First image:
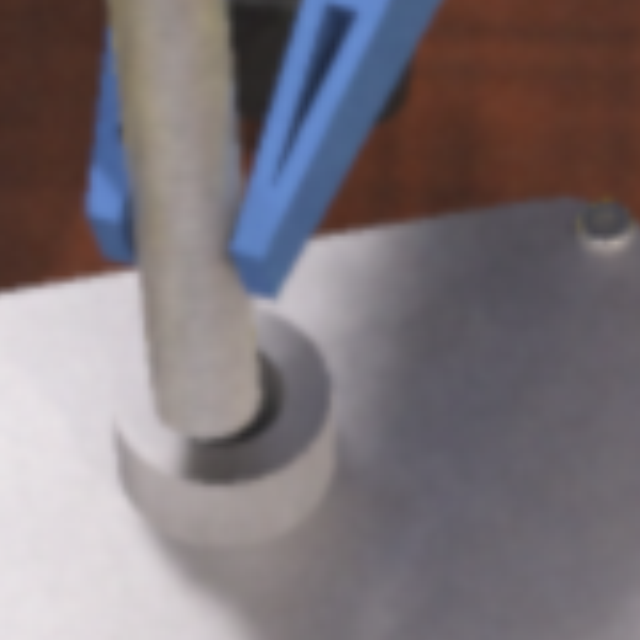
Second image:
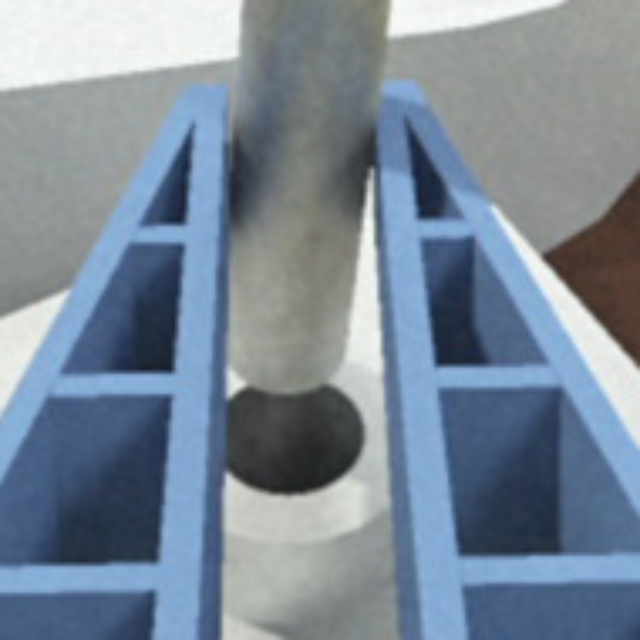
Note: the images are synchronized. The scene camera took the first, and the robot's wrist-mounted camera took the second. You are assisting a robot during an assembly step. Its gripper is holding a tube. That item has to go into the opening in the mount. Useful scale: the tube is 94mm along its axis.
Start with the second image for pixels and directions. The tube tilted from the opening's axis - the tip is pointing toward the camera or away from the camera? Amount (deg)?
away, 7°

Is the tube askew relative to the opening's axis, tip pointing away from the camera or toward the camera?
away

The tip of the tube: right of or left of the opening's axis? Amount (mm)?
left, 0.2 mm

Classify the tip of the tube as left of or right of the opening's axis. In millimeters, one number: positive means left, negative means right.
+0.2

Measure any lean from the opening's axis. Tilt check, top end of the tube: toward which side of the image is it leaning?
Right

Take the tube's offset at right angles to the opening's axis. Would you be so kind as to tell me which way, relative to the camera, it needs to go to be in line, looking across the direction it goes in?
Toward the camera

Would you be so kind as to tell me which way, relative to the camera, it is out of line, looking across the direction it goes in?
Away from the camera
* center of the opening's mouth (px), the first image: (221,392)
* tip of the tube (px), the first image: (206,398)
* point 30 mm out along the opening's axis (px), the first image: (211,208)
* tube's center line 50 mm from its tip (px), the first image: (168,19)
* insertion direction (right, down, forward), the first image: [0.00, 0.48, 0.88]
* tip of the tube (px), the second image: (284,339)
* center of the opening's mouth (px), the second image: (288,434)
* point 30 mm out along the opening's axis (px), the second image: (281,175)
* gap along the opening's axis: 6.0 mm
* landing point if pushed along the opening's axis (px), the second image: (285,387)
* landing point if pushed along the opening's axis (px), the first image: (208,433)
